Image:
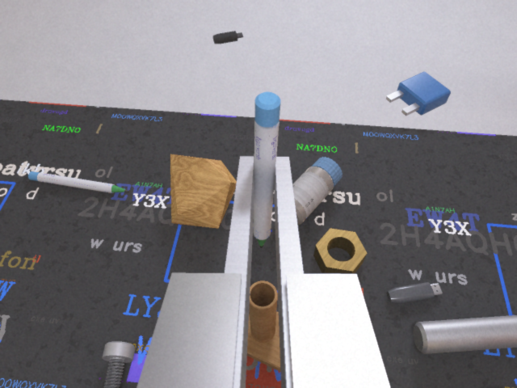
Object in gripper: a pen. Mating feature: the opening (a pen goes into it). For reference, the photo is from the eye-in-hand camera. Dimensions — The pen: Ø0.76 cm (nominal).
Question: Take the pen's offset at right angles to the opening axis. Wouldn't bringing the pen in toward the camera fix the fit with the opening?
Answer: Yes
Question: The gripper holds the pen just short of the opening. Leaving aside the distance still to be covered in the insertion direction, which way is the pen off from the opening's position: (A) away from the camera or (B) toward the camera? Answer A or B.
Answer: A
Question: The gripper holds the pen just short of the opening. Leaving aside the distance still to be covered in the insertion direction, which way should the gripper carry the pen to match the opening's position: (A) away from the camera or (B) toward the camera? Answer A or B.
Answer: B
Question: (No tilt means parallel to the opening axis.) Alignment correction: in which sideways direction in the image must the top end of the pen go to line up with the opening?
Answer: Left
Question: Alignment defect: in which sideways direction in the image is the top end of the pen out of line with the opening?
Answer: Right
